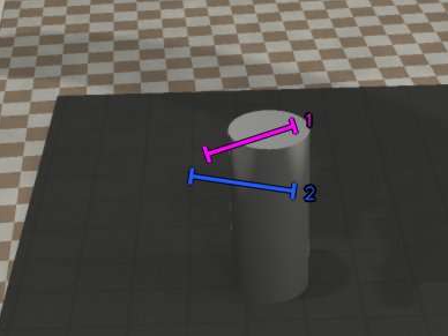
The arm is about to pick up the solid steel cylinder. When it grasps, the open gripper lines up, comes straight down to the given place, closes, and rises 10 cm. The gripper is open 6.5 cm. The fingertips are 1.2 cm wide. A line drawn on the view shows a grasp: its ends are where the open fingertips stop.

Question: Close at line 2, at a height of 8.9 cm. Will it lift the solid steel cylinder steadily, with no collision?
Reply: No
